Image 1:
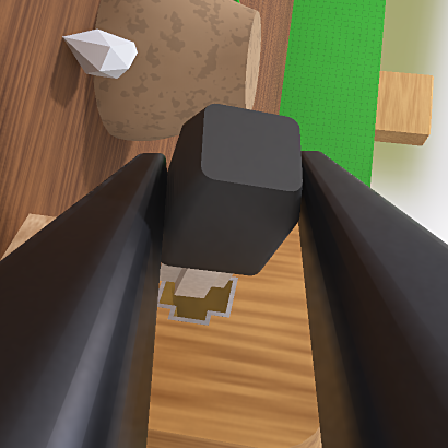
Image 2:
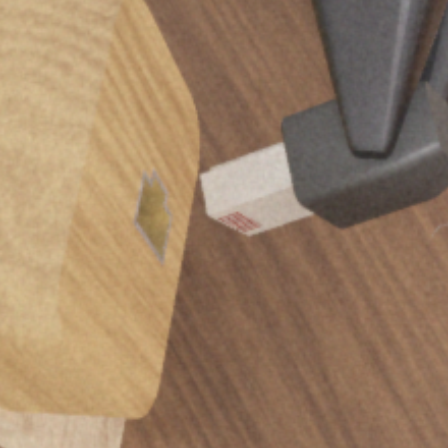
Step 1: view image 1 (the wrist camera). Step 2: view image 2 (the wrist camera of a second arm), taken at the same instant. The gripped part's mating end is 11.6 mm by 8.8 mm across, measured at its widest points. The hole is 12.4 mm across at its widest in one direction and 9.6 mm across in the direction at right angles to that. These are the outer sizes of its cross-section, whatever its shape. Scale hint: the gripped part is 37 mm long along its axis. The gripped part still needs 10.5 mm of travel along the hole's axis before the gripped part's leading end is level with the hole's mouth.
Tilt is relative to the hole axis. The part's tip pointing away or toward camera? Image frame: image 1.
away

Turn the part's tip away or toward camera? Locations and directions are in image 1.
toward

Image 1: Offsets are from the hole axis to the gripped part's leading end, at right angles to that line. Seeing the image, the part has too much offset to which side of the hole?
The left

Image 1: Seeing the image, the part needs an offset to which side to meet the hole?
The right

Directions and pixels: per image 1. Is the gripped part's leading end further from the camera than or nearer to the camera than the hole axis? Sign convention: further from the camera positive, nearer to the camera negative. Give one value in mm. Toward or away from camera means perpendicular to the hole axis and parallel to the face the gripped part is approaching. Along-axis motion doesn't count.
-2.6

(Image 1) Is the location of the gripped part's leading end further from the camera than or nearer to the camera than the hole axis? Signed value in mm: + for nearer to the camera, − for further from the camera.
2.6

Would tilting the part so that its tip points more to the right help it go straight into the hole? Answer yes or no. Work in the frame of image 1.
yes

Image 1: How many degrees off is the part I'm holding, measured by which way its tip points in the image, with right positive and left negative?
-13°

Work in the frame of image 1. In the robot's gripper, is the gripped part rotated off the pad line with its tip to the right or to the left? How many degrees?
Left, 15°

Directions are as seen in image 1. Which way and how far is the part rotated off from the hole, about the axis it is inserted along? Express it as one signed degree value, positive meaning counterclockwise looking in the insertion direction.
+11°

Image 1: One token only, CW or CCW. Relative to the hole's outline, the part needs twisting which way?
CW
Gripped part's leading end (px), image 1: (190, 266)
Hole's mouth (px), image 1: (196, 291)
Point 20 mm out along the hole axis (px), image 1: (190, 215)
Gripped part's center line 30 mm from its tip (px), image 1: (236, 177)
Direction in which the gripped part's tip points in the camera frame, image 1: [-0.26, 0.54, 0.80]
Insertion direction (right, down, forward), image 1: [0.00, 0.77, 0.64]
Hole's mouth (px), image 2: (153, 218)
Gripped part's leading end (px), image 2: (224, 206)
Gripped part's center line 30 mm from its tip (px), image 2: (401, 144)
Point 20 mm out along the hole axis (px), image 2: (283, 225)
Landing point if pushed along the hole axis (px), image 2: (156, 203)
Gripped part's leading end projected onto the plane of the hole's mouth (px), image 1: (194, 303)

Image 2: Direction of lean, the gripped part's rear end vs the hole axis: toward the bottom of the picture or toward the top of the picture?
Up

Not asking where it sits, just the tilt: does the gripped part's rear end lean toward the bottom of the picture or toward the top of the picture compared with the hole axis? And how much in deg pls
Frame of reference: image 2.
Up, 20°
